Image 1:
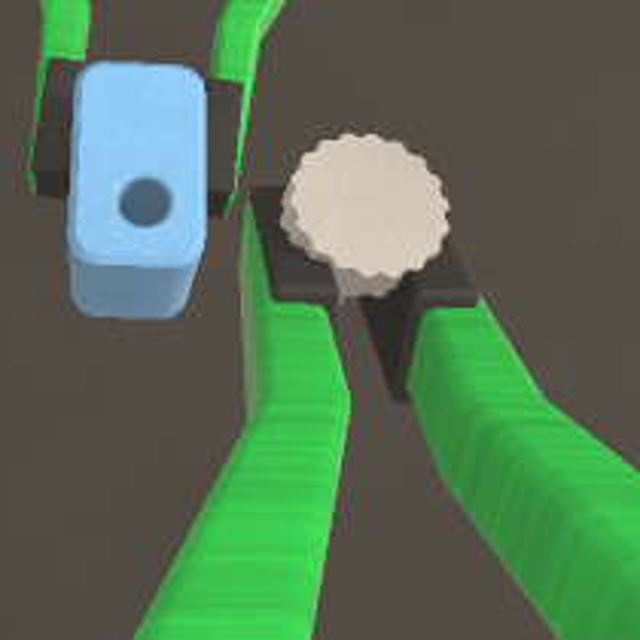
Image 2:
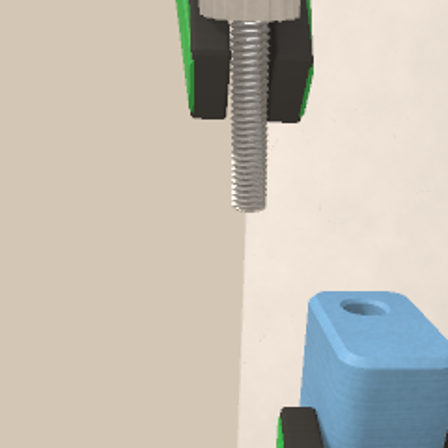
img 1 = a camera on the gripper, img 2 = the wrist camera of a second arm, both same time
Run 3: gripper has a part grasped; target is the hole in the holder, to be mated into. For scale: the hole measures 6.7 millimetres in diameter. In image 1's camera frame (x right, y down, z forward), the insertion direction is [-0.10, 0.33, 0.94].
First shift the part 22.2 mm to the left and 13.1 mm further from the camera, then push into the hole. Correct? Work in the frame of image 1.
No. Swing the part's back end 8 degrees nearer to the camera, pivoting on its tip. Then make that move, and slide it straight in.
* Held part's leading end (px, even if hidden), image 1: [289, 334]
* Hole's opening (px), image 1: [143, 200]
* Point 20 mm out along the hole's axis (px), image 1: [152, 136]
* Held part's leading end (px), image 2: [249, 206]
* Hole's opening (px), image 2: [365, 306]
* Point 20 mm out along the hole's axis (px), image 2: [383, 171]
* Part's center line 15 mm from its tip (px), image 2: [249, 111]
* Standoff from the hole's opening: 10.6 mm
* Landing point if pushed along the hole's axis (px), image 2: [247, 268]
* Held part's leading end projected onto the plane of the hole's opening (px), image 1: [274, 354]

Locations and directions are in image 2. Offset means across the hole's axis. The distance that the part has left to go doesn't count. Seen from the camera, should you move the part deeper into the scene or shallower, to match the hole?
Shallower

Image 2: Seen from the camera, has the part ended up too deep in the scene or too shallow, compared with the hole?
Too deep
